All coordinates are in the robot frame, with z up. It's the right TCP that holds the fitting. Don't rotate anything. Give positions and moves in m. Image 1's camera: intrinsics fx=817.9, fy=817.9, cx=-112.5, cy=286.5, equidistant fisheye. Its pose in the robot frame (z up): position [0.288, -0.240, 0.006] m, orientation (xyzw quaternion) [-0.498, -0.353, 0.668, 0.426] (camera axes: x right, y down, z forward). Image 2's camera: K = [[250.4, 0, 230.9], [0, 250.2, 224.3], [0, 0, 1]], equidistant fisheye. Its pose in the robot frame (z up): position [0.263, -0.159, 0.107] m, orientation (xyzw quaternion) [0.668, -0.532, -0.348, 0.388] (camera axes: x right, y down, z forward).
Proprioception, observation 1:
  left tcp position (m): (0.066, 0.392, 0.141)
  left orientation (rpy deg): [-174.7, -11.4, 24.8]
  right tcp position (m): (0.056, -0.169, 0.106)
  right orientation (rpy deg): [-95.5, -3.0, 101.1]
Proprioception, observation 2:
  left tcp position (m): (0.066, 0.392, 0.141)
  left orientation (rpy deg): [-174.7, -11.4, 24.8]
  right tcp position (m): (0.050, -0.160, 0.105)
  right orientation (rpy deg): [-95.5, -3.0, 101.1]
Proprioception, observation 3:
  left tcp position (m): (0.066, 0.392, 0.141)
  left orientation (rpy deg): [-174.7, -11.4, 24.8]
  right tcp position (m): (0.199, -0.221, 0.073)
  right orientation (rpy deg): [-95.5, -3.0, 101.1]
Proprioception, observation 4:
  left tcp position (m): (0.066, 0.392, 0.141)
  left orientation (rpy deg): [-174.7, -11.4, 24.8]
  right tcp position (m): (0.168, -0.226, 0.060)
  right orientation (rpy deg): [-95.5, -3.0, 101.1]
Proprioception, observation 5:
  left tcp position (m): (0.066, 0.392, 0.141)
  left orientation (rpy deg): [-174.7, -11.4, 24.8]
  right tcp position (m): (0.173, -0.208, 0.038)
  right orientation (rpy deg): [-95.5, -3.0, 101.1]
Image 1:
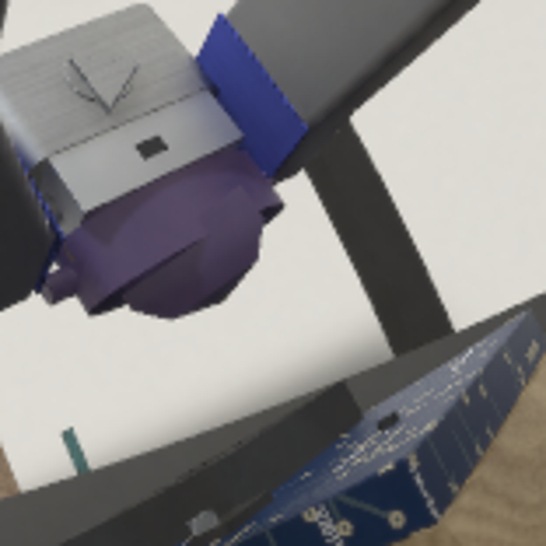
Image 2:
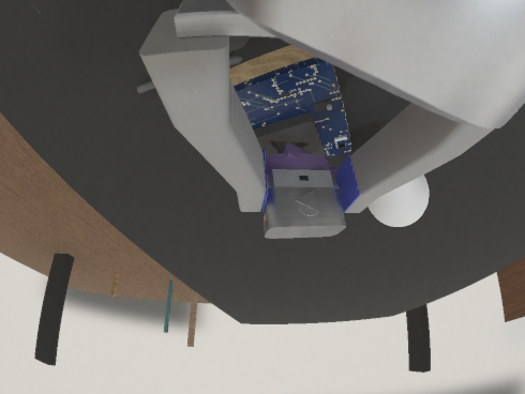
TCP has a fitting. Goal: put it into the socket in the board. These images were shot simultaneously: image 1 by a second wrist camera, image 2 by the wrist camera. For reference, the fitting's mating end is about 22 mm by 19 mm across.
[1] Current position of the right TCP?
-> (0.173, -0.208, 0.038)

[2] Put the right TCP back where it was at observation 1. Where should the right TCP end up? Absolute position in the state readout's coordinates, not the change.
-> (0.056, -0.169, 0.106)

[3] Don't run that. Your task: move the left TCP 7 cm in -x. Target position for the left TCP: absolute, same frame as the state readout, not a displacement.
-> (-0.004, 0.392, 0.141)

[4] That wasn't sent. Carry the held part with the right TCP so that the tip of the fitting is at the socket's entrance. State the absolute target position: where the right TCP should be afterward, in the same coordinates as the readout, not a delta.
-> (0.153, -0.215, 0.016)
